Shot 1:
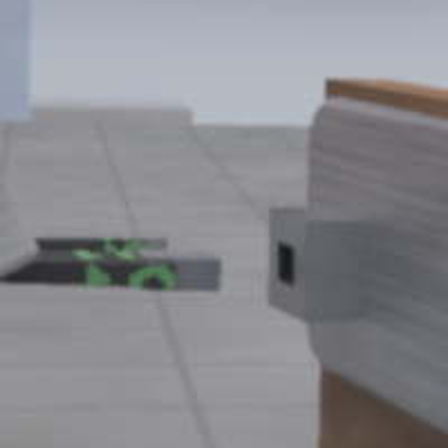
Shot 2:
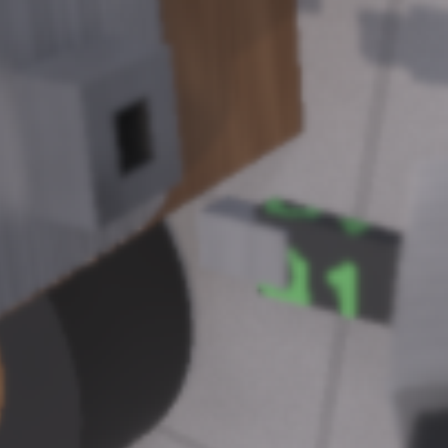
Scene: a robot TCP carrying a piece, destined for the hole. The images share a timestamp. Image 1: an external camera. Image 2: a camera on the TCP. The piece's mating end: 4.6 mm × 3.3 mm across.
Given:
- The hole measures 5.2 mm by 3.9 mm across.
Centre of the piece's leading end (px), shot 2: x=212, y=230
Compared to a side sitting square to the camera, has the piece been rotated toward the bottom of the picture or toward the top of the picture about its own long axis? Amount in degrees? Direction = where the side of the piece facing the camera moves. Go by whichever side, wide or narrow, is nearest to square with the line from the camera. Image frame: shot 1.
Down, 10°
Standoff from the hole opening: 5.0 mm
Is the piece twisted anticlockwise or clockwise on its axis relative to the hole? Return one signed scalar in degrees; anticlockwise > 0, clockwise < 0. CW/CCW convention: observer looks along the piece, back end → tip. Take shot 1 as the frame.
-3
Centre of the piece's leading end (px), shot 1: x=214, y=271
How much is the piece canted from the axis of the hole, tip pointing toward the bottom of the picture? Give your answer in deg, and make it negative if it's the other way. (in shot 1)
+3
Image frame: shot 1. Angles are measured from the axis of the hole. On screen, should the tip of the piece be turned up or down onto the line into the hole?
up
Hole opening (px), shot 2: x=133, y=136
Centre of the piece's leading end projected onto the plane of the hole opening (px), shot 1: x=262, y=270
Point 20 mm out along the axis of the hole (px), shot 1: x=82, y=269
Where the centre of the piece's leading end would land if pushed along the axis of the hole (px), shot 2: x=158, y=218
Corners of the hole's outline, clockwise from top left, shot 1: x=278, y=240, x=295, y=247, x=294, y=287, x=277, y=280
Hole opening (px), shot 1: x=286, y=264
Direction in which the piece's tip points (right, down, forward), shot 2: [-0.89, -0.18, 0.42]
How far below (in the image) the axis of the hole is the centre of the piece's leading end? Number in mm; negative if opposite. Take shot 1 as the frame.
+0.5
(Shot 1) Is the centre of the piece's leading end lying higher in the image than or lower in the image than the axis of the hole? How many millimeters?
Lower, 0.5 mm
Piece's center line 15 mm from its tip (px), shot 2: x=380, y=275
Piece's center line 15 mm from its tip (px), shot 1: x=65, y=267
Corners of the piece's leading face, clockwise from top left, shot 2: x=195, y=209, x=224, y=195, x=227, y=250, x=199, y=266
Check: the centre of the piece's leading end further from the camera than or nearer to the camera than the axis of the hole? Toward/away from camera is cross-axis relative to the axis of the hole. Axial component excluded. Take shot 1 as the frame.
Further
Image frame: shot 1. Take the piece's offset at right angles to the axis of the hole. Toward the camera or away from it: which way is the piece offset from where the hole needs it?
Away
